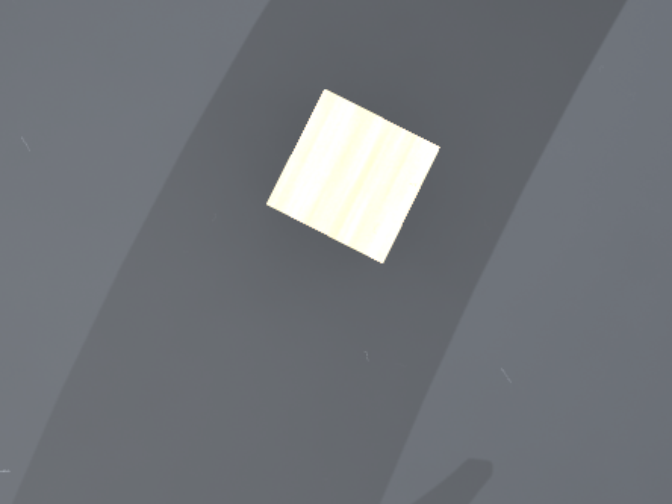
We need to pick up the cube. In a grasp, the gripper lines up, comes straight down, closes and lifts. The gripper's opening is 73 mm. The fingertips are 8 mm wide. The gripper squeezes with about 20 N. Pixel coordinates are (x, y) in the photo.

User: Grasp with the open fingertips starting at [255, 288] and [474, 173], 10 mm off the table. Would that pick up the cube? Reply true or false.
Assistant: false
